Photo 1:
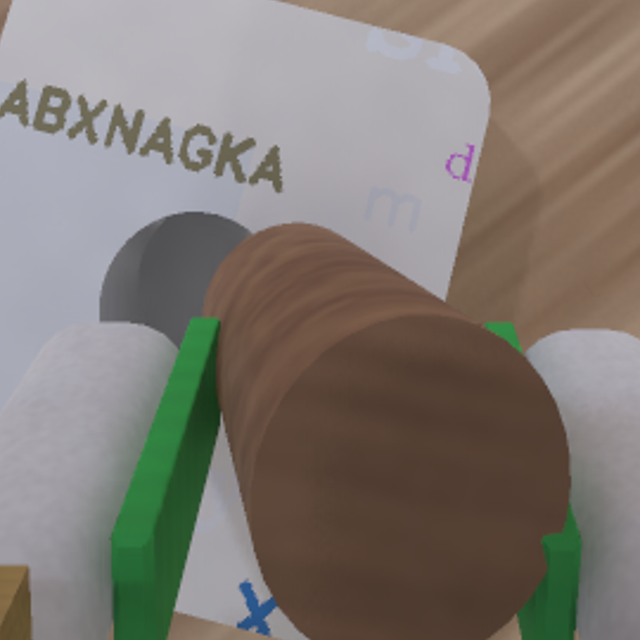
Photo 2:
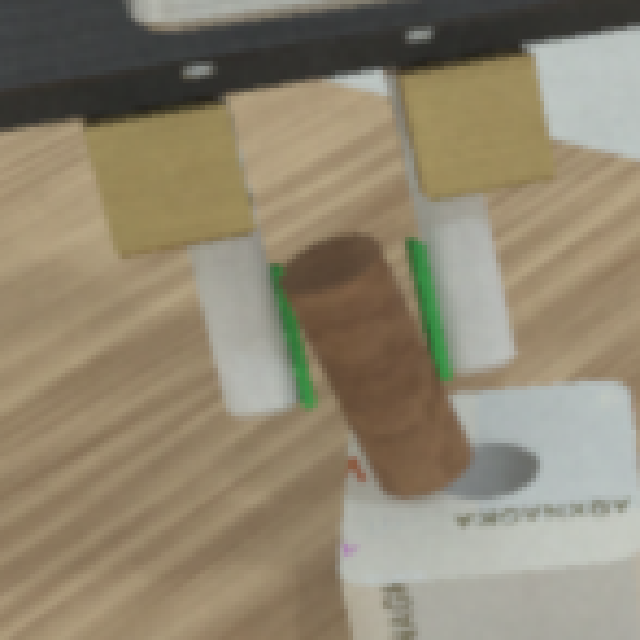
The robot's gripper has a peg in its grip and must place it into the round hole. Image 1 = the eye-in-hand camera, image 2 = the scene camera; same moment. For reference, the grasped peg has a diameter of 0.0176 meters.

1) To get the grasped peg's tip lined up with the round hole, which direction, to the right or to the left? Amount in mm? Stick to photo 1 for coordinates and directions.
Left, 10.5 mm

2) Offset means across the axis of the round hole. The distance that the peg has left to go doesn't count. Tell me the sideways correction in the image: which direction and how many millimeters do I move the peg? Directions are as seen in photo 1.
Left, 10.5 mm

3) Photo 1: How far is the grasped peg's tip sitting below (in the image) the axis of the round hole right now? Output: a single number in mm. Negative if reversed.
0.2

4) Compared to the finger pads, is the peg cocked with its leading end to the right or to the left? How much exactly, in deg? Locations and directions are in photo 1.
Left, 12.9 degrees

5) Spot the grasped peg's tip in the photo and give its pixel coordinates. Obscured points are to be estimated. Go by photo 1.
[293, 314]

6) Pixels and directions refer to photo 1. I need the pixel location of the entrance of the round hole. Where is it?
[192, 306]

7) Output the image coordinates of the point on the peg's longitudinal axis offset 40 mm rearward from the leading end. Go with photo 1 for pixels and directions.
[405, 470]

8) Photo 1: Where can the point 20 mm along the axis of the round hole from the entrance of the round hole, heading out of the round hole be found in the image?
[146, 356]

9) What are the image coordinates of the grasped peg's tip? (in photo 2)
[426, 466]

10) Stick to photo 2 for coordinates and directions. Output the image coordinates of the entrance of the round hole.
[487, 470]

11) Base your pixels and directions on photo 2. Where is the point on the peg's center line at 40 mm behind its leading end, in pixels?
[335, 275]

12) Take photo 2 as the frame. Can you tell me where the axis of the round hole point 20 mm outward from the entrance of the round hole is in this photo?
[471, 372]

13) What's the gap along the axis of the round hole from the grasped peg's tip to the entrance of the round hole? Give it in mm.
3.5 mm

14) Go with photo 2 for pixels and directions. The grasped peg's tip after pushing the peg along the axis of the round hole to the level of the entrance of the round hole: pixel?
[429, 483]

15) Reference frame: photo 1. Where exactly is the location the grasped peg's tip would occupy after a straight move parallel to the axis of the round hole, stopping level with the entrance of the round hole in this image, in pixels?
[295, 307]

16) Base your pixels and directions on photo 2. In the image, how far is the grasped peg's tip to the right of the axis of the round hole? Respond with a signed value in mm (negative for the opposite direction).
-10.4

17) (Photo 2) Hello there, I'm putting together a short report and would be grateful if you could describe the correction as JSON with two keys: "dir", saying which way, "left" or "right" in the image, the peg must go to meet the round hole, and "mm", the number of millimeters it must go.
{"dir": "right", "mm": 10.4}

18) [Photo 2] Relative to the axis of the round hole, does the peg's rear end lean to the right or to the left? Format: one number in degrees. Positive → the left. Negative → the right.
12.8

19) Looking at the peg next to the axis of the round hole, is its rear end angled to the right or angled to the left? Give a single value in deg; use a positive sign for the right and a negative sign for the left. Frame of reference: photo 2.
-12.8

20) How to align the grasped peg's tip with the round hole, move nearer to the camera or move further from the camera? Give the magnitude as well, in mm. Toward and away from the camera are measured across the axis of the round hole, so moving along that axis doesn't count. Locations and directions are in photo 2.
Further, 1.4 mm

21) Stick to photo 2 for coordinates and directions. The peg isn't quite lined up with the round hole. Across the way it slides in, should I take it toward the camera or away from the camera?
away

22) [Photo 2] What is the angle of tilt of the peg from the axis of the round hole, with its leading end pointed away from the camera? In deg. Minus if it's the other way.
1.2
